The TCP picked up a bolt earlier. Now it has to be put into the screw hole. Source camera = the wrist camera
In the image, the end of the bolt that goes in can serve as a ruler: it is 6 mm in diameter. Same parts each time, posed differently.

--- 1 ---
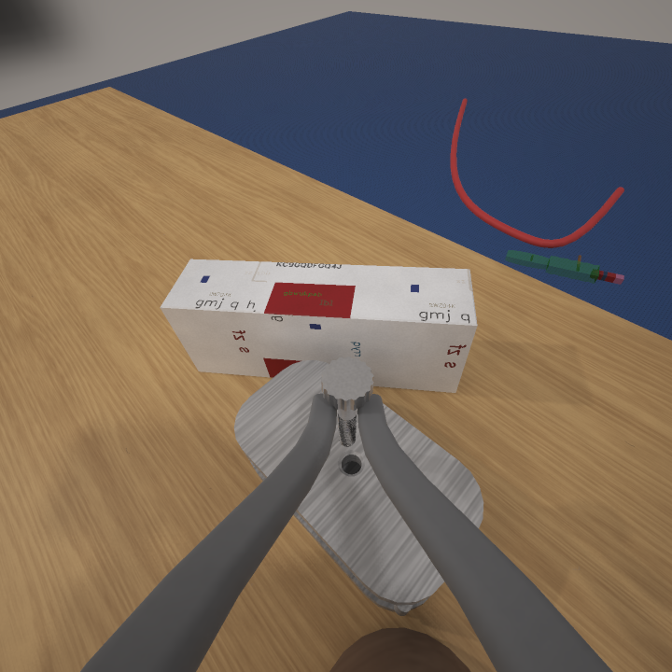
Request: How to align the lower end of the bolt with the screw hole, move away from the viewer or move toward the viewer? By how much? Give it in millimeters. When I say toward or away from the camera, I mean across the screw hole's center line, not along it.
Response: toward, 4.7 mm
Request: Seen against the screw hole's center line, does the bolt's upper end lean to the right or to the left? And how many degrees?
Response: right, 3°
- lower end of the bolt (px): x=347, y=439
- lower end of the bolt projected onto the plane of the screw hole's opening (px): x=348, y=450
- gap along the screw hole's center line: 9.6 mm

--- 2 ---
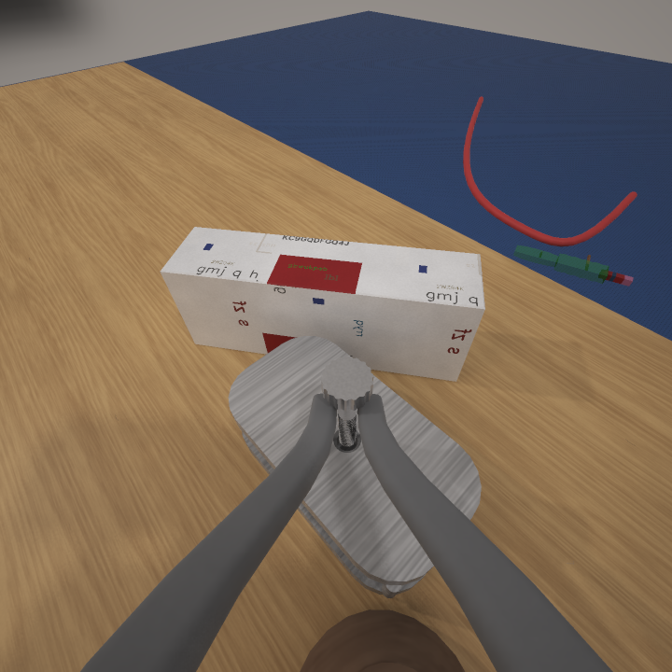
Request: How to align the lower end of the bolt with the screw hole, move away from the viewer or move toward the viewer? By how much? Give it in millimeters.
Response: 0.0 mm
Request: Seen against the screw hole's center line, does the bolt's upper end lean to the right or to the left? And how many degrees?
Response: 0°
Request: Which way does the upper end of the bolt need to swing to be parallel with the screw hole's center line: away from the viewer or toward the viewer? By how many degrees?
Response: 0°
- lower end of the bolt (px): x=347, y=439
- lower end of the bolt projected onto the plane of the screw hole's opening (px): x=347, y=439
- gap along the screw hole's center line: 0.1 mm

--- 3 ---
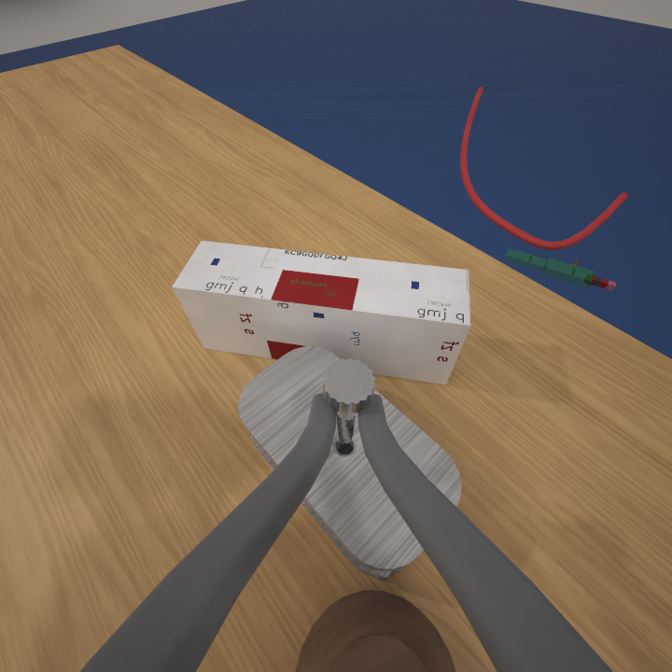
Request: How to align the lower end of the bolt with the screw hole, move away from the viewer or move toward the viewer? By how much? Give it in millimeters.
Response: away, 3.6 mm
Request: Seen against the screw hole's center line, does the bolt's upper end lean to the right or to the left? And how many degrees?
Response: right, 2°
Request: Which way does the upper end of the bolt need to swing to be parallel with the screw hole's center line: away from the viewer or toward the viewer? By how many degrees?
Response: 0°
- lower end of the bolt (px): x=344, y=436
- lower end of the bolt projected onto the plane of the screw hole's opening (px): x=344, y=453
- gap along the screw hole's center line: 17.1 mm

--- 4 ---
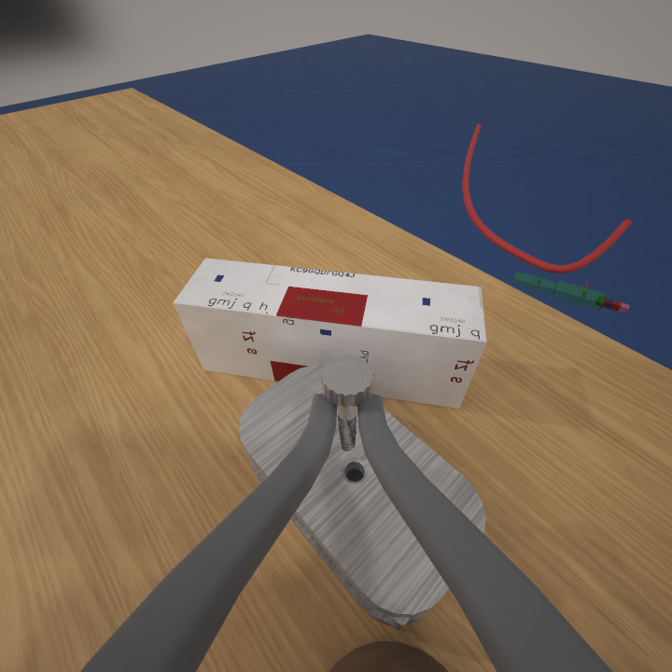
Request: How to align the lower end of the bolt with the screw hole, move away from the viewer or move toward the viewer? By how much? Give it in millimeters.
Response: toward, 4.4 mm
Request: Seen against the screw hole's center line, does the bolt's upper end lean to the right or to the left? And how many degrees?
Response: 0°
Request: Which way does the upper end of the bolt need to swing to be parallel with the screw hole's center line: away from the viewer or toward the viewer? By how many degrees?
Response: toward, 2°
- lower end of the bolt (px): x=347, y=443
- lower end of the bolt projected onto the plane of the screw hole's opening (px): x=346, y=458
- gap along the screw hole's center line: 11.5 mm

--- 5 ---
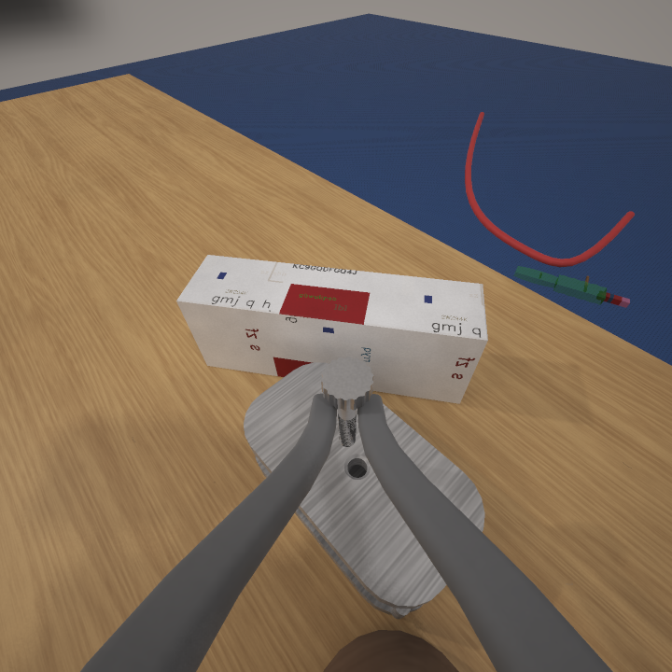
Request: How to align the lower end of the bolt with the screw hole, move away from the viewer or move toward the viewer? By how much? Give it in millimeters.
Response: toward, 4.1 mm
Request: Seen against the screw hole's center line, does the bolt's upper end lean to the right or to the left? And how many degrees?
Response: 0°
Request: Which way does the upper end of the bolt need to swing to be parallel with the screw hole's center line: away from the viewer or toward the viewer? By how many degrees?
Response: 0°
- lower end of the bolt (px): x=347, y=439
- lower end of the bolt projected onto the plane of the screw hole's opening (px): x=347, y=455
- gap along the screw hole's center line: 13.4 mm

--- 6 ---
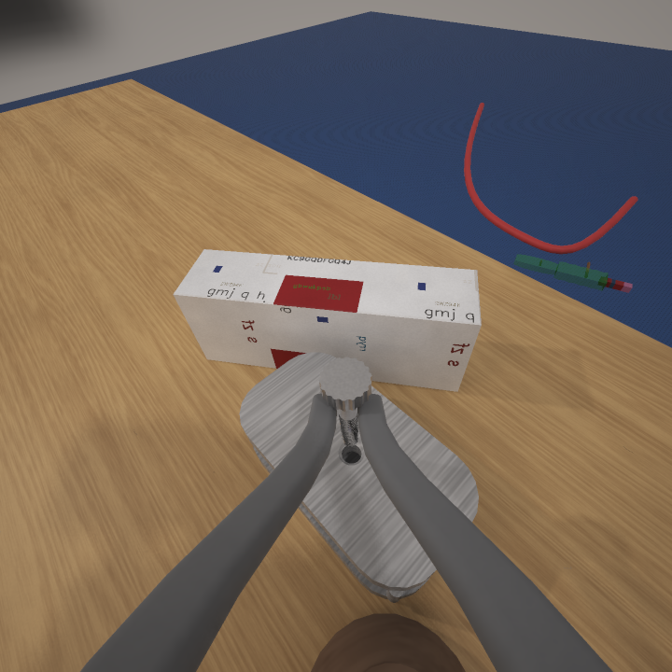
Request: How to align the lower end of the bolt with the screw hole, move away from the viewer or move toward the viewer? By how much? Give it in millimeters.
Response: toward, 0.2 mm
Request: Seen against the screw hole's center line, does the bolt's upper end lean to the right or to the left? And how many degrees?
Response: 0°
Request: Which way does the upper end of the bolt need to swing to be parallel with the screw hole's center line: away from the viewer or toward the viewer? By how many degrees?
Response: 0°
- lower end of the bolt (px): x=350, y=439
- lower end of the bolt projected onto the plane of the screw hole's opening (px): x=350, y=451
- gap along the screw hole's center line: 10.7 mm

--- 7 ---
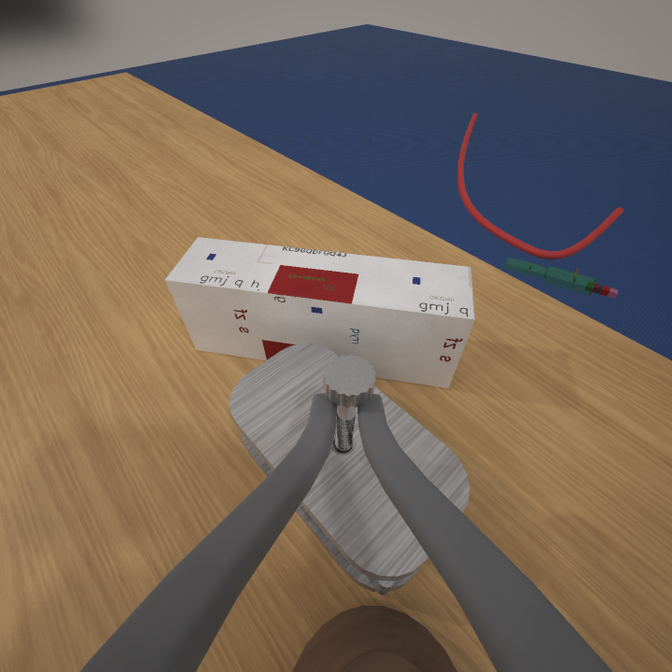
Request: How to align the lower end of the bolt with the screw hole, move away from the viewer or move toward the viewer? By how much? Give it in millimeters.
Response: away, 3.7 mm
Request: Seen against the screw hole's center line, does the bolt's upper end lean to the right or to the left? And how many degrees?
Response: right, 2°
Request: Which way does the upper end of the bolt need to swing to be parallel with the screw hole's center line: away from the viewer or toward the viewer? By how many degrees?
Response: toward, 3°
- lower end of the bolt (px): x=343, y=443
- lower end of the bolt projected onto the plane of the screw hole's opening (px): x=343, y=452
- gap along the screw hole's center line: 7.0 mm

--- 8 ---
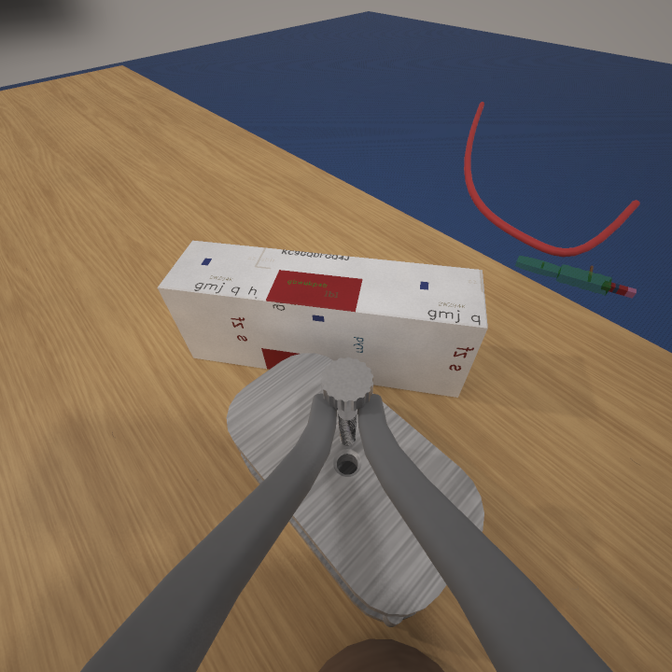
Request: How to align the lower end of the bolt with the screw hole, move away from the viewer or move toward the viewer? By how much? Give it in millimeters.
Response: toward, 7.5 mm
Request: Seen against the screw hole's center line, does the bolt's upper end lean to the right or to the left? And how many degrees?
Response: 0°
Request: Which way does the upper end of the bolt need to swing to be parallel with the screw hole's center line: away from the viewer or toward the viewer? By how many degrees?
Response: away, 1°
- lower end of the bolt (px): x=347, y=438
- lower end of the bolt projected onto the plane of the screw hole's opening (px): x=347, y=442
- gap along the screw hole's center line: 3.0 mm
